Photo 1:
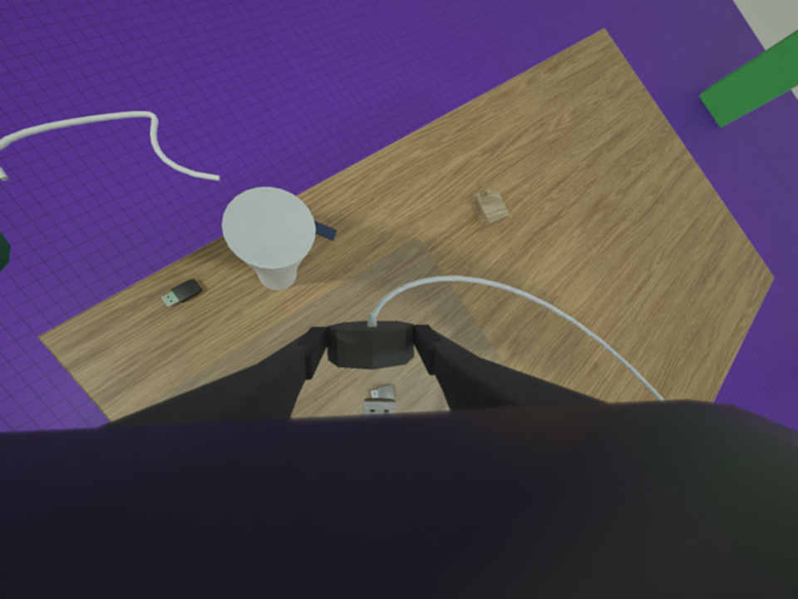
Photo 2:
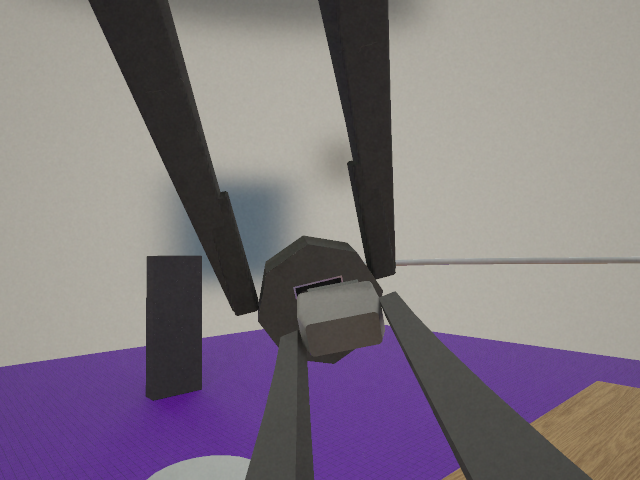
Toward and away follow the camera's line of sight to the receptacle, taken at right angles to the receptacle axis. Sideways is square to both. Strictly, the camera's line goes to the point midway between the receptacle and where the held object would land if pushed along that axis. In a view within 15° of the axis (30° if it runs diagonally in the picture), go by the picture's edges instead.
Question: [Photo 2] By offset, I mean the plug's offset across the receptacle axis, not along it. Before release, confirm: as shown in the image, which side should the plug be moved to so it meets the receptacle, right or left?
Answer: Left
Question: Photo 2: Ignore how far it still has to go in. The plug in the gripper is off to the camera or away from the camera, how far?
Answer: To the camera, 3.4 mm.
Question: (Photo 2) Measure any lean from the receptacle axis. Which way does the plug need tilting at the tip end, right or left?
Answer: Left
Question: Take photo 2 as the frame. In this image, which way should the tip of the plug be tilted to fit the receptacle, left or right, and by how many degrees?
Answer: Left, 5 degrees
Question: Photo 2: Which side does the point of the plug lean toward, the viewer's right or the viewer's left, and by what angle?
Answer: The viewer's right, 5°
